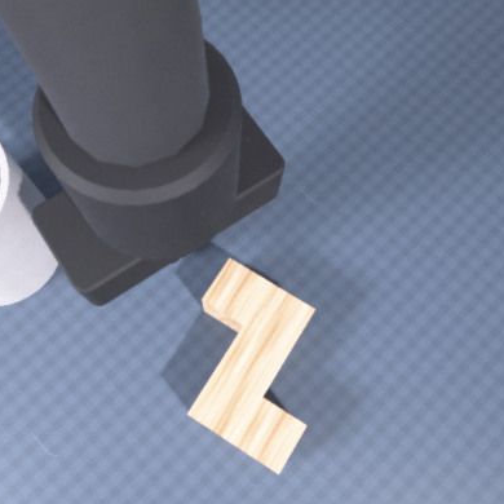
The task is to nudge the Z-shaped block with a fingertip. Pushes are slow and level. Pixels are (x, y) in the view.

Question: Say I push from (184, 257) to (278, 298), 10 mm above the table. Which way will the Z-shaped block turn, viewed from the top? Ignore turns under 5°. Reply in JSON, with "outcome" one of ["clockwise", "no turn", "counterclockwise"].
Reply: {"outcome": "clockwise"}
